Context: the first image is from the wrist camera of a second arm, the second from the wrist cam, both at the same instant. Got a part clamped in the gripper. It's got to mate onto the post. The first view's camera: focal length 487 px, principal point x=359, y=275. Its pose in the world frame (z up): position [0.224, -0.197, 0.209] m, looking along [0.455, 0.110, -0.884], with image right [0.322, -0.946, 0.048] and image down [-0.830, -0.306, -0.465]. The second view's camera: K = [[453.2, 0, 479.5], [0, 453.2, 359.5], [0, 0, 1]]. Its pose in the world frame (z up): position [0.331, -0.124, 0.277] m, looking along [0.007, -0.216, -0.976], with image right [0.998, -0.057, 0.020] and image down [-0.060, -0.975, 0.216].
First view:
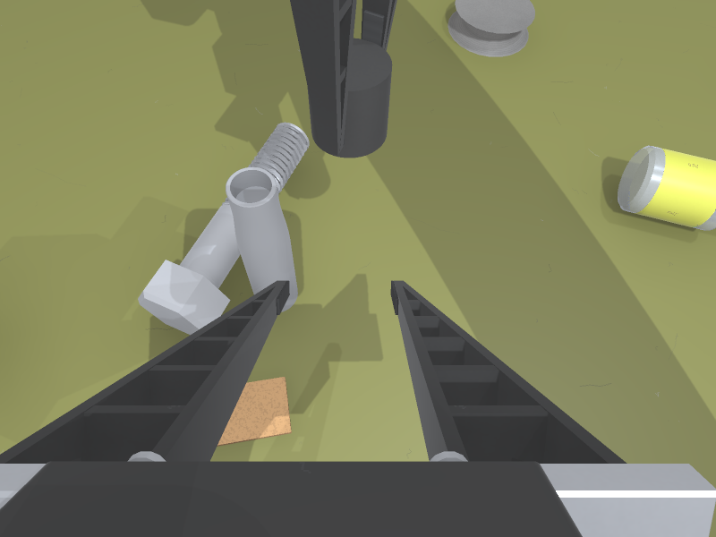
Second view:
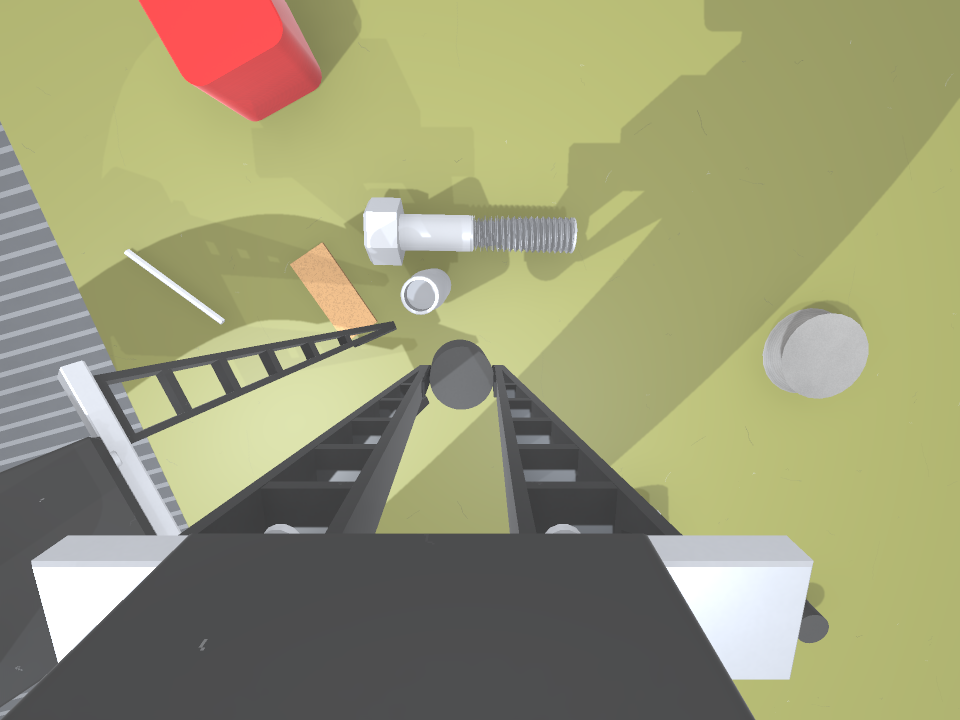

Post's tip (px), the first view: x=251, y=186
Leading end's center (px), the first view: x=349, y=131
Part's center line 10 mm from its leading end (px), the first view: x=349, y=103
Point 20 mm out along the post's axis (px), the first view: x=240, y=142
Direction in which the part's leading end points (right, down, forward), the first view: [-0.01, 0.53, 0.85]
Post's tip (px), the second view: x=419, y=295
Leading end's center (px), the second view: x=459, y=367
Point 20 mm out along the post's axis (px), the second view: x=414, y=299
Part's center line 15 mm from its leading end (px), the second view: x=461, y=374
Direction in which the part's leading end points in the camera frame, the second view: [-0.08, -0.15, 0.99]
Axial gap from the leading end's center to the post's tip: 19.8 mm
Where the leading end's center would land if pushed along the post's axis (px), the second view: x=460, y=356
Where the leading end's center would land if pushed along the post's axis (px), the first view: x=347, y=174
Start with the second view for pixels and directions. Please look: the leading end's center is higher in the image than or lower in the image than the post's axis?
Lower
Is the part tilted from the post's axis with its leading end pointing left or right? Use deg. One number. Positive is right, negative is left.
-3.2
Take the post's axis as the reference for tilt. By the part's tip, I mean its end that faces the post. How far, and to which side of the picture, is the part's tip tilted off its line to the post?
3.2° to the left
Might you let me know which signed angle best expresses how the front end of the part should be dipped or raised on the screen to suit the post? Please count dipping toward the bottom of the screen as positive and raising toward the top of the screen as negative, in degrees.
-3.5°
